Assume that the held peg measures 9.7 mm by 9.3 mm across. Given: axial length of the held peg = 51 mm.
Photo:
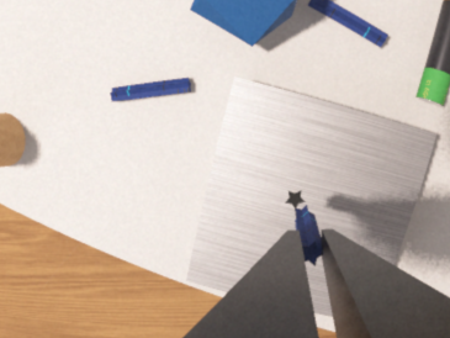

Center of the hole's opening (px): (295, 199)
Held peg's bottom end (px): (303, 214)
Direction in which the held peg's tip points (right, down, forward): [0.01, -0.14, 0.99]
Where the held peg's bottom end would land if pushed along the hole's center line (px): (299, 194)
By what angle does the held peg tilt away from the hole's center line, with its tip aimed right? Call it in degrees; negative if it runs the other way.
0
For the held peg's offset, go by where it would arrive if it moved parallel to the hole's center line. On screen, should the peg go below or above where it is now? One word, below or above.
below
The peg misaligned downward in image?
No
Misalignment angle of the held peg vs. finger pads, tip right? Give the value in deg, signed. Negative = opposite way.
0
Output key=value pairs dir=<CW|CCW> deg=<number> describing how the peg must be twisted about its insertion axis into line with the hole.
dir=CW deg=16
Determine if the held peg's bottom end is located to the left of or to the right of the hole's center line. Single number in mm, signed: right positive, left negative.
3
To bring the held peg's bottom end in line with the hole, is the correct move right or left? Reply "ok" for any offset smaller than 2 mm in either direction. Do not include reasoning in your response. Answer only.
Left
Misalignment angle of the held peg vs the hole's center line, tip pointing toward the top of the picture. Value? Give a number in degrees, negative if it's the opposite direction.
0
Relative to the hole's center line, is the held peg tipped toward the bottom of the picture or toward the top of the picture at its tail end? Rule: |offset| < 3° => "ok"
ok
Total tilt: 0°
